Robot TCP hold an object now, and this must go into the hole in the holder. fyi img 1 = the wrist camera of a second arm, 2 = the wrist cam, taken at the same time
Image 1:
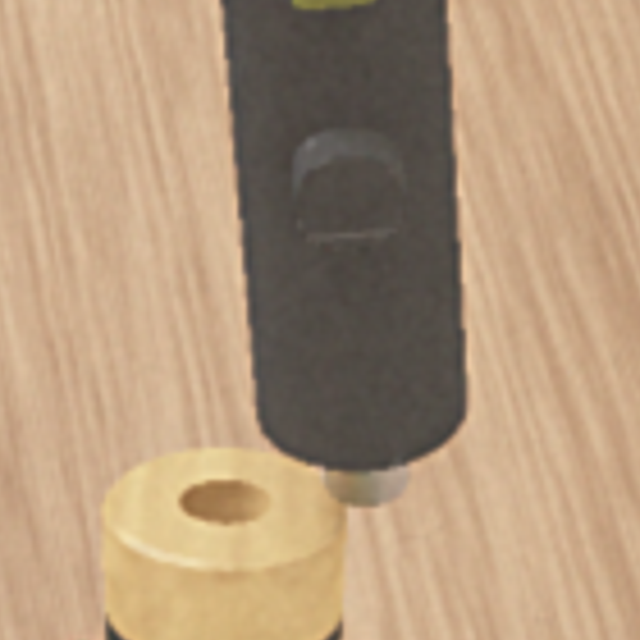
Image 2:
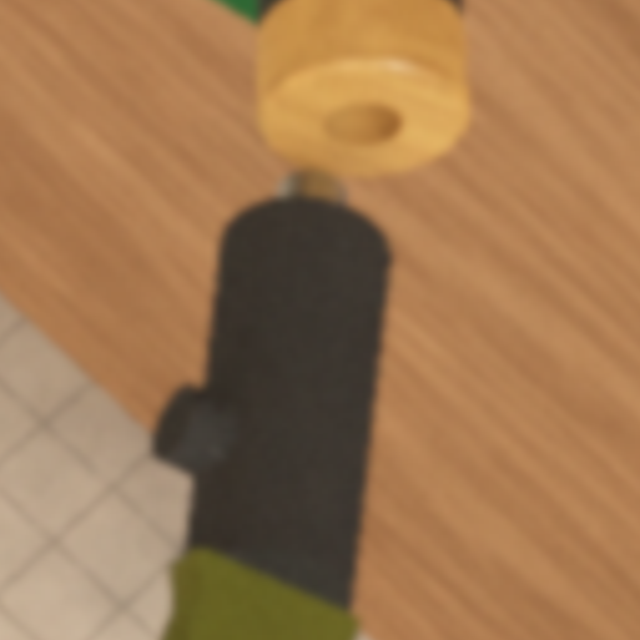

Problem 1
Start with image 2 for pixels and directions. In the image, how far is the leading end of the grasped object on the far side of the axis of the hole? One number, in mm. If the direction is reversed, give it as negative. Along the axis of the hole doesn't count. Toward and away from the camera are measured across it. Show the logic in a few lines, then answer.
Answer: Image 2: tip at (312, 192), hole at (363, 124)
Image 1: tip at (366, 480), hole at (225, 501)
Let g be the gap along the axis, d the offset away from image 2's camera, and s the offset to the right in image 2
s ≈ -3.8 mm
In image 2 it looks 4.8 mm out along the axis: 0.85 g + 0.53 d + 0.01 s = 4.8
In image 1 it looks 8.8 mm across the axis (right is positive): 0.81 d - 0.59 s = 8.8
Solving: g = 0.6 mm, d = 8.1 mm
Answer: +8.1

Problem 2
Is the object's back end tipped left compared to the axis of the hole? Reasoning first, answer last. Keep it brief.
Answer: Tip at (312, 192)
30 mm back along its center line: (274, 525)
If it were straight, that would be at (319, 566)
The difference has a component of 42.0 px left
At about 14.43 px/mm, that's 42.0 / 14.43 = 2.9 mm
Its back end leans asin(2.9 / 30) = 6° that way, so its tip points right
Answer: Yes

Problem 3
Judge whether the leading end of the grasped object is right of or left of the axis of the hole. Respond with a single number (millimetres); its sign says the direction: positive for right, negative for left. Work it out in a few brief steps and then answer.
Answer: Tip at (312, 192), hole at (363, 124)
Gap along the axis ≈ 0.7 mm
Pushed straight in, it lands at (312, 184)
Its miss has a component of 52.1 px left
Scale that way ≈ 13.62 px/mm
Offset = 52.1 / 13.62 = 3.8 mm
Answer: -3.8

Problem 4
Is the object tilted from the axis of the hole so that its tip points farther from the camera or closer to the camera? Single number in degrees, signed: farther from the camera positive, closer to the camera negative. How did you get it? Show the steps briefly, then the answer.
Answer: If it were straight, the object would be seen about 60° from end-on
It's seen about 48° from end-on
Its back end leans 60 - 48 = 12° closer to the camera, so its tip points farther from the camera
Answer: +12
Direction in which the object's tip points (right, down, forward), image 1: [0.10, 0.80, 0.59]
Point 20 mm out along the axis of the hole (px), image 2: (370, 378)
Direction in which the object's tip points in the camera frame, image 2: [0.11, -0.85, 0.51]
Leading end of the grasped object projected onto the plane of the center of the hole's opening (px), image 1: (366, 490)

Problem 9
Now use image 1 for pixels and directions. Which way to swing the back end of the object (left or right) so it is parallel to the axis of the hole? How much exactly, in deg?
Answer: 6 deg right

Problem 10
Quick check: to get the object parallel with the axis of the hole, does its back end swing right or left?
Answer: Right
